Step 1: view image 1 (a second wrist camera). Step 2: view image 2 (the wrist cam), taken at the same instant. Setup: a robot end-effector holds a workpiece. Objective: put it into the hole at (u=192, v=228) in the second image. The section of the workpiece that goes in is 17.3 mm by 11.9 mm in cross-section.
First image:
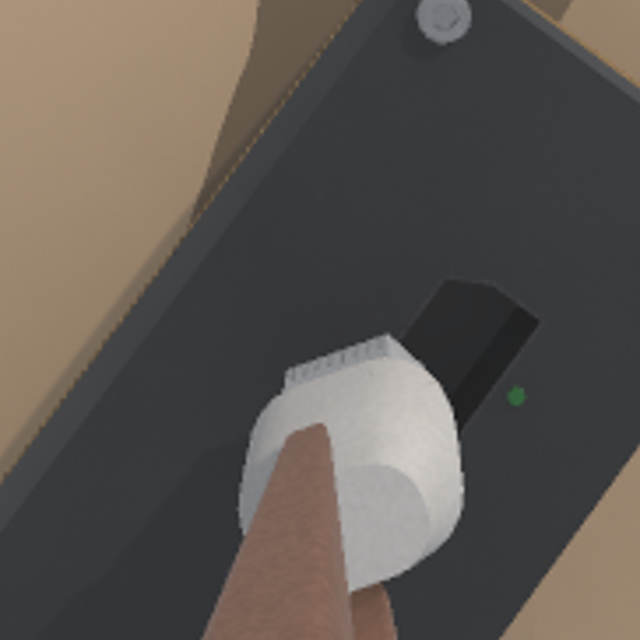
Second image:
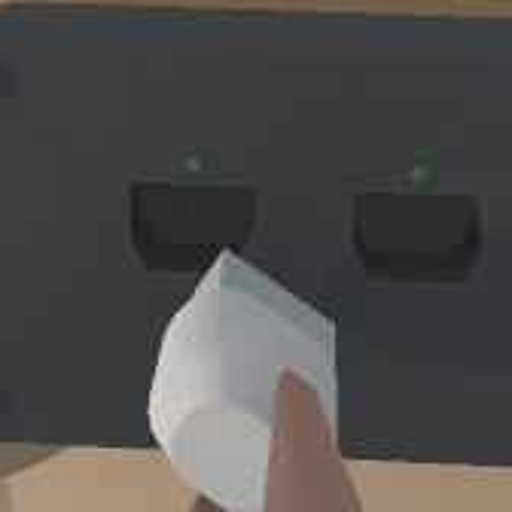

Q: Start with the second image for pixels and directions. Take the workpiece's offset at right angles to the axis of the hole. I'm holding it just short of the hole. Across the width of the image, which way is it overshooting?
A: To the right.
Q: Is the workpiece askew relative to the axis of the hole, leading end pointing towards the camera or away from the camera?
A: towards
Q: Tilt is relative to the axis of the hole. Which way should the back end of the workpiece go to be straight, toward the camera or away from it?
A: Toward the camera, by 3°.
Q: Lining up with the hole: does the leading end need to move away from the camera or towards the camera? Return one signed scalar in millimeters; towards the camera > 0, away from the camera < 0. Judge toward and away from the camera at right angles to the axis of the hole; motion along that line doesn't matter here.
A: 7
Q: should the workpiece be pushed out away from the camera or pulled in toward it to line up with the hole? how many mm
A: pulled in toward the camera, 7 mm
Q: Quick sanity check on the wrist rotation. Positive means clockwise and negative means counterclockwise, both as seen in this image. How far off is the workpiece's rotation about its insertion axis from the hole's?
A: 33°
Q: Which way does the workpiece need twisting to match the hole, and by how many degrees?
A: Counterclockwise, 33°
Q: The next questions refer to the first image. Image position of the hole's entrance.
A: (456, 350)
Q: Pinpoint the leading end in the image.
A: (355, 402)
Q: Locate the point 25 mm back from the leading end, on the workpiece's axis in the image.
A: (350, 513)
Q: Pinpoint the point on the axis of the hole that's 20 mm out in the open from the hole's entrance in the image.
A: (474, 432)
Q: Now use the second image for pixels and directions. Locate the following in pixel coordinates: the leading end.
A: (254, 321)
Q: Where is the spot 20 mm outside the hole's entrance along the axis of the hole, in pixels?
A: (175, 295)
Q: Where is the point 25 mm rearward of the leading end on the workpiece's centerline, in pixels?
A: (240, 444)
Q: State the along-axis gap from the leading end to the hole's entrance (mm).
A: 8 mm
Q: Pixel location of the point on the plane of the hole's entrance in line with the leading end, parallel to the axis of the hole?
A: (257, 292)
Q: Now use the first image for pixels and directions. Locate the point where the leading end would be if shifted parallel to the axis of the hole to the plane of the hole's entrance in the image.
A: (353, 370)
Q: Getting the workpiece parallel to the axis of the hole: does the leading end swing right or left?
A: left
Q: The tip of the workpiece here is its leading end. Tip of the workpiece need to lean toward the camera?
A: Yes
